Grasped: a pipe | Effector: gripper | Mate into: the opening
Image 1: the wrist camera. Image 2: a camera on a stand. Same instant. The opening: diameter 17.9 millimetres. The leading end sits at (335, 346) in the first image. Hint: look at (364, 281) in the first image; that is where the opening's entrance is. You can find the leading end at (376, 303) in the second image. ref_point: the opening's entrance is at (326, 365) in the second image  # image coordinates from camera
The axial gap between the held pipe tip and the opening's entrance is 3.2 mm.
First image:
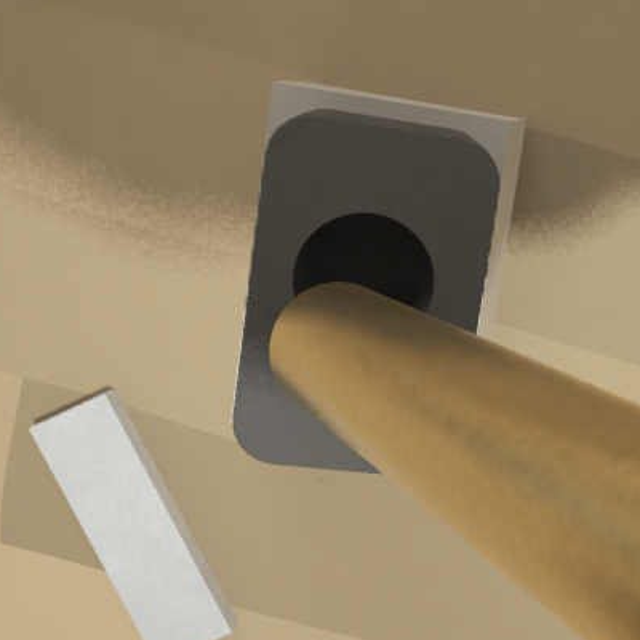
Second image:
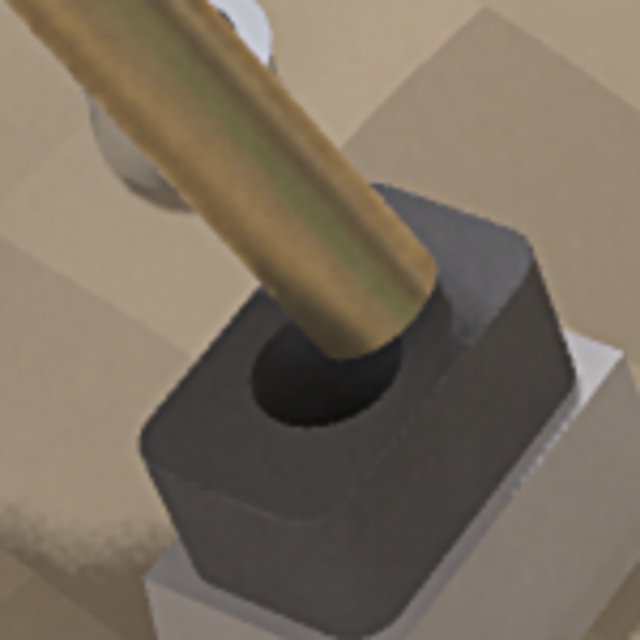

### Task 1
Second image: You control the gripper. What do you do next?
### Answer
Swing the pipe's tail end 17 deg right and 14 deg toward the camera, pivoting on its leading end. Move the pipe 8 mm left and 3 mm toward the camera. Then push it straight in.
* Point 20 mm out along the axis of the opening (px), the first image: (358, 317)
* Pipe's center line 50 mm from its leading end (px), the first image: (523, 460)
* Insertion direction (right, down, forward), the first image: [-0.18, -0.17, 0.97]
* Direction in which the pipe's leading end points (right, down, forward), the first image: [-0.53, -0.12, 0.84]
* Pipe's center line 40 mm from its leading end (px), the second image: (165, 66)
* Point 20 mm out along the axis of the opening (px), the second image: (277, 249)
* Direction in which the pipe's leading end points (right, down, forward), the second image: [0.55, 0.69, 0.46]
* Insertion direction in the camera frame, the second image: [0.23, 0.72, 0.66]
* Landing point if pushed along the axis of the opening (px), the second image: (384, 321)
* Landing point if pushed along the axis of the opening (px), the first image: (336, 339)

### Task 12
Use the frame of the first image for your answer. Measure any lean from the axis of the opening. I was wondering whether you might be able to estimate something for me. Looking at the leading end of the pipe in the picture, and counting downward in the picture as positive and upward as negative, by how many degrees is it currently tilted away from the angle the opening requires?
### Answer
+2°

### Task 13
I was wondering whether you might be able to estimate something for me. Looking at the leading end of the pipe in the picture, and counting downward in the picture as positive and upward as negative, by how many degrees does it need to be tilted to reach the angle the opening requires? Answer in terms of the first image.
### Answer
-2°

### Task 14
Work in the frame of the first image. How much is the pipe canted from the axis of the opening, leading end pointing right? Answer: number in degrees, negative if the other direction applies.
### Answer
-22

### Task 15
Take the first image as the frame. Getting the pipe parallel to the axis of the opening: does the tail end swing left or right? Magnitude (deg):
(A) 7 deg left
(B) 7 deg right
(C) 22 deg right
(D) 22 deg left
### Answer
D
